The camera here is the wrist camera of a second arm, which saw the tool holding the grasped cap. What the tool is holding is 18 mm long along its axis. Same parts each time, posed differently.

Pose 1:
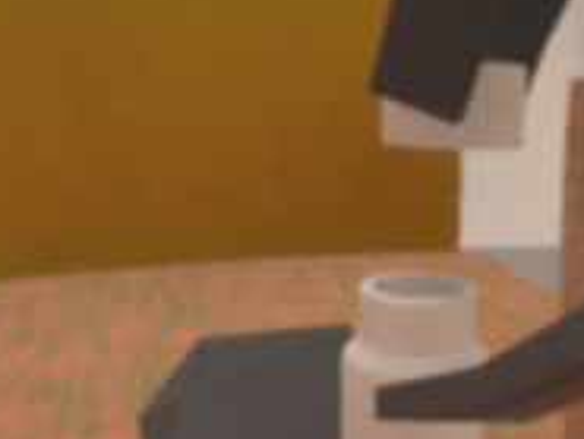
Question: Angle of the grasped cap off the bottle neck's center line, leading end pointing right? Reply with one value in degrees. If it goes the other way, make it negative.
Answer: 0
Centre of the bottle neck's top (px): x=418, y=286

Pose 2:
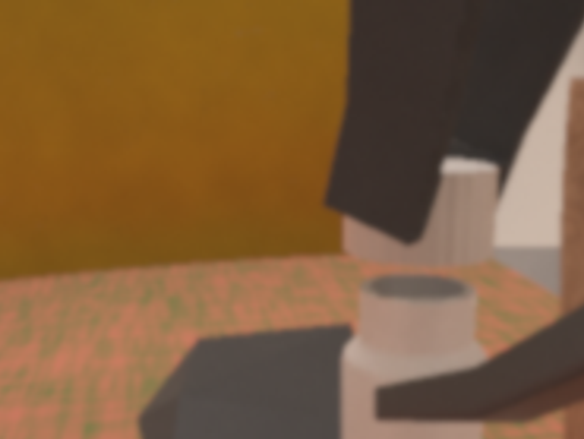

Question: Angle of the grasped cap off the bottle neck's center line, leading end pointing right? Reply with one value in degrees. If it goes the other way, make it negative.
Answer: 0
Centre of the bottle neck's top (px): x=418, y=286

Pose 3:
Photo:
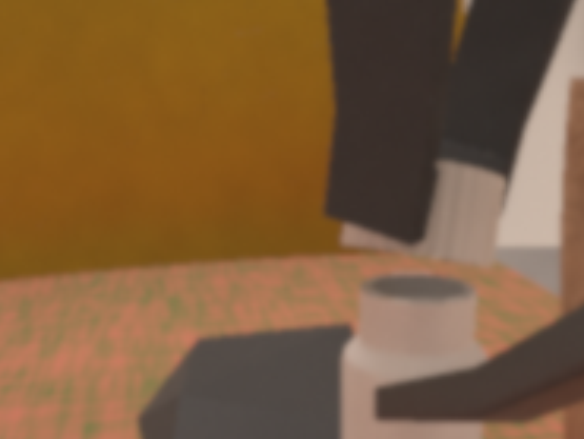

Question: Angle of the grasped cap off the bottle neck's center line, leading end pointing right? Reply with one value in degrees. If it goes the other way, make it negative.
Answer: -7
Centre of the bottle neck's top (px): x=418, y=286

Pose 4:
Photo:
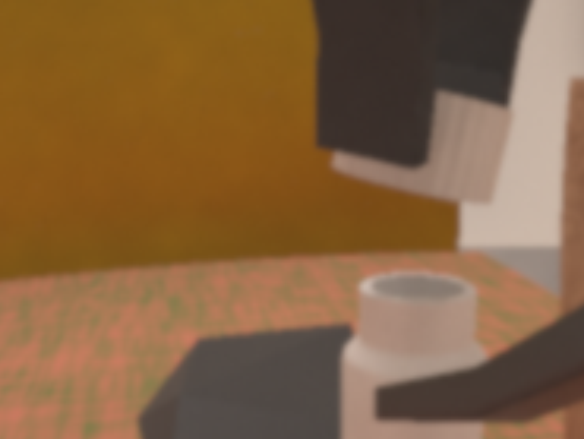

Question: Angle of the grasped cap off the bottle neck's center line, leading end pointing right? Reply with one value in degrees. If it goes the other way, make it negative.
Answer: -12
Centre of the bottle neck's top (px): x=418, y=286
